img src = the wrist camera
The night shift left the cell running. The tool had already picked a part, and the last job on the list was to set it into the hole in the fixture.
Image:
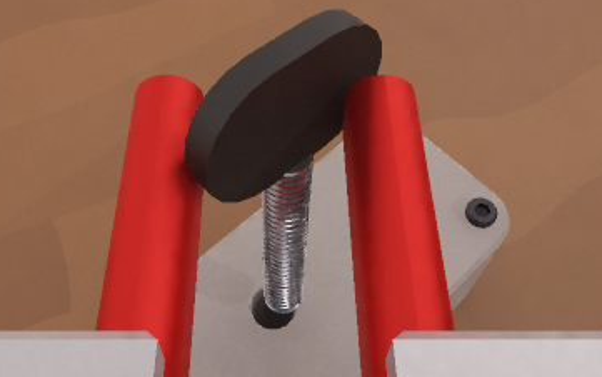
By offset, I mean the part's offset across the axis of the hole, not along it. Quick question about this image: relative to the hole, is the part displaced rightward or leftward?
It's displaced rightward.
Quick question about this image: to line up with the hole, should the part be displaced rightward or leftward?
It should be displaced leftward.
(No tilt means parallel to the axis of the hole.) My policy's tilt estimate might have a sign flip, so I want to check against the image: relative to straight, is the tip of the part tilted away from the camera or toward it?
The tip is tilted toward the camera.
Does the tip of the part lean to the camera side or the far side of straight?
It leans to the camera side, by 7°.
